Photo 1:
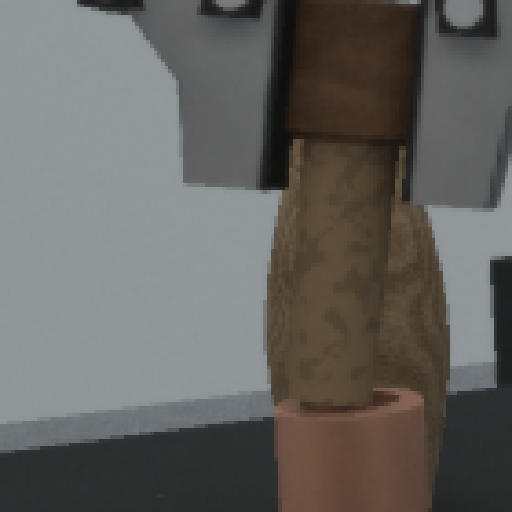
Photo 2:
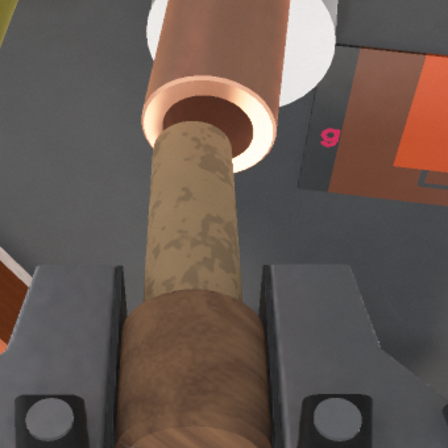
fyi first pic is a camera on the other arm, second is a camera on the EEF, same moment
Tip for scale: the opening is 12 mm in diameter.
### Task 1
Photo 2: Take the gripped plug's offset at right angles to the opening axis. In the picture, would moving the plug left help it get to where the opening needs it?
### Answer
No

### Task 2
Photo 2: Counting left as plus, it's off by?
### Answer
1.5 mm

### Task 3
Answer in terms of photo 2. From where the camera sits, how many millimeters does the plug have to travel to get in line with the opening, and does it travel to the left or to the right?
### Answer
1.5 mm, to the right

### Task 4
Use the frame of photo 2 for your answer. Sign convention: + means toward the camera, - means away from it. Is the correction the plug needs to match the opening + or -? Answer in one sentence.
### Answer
The correction is +.

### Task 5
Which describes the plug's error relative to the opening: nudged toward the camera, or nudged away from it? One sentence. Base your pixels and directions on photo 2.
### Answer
It's nudged away from the camera.

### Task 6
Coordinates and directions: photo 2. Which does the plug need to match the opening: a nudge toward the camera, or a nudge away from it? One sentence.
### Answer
It needs a nudge toward the camera.

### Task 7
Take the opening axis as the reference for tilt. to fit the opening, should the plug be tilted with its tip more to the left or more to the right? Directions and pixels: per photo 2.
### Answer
right

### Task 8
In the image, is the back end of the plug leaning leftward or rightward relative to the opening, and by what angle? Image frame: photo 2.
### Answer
Rightward, 7°

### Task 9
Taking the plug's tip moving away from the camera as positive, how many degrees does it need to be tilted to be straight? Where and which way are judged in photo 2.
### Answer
-5°

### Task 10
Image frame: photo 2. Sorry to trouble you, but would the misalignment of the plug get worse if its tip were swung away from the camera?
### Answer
Yes

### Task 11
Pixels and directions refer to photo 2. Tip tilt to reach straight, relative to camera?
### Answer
5° toward the camera.
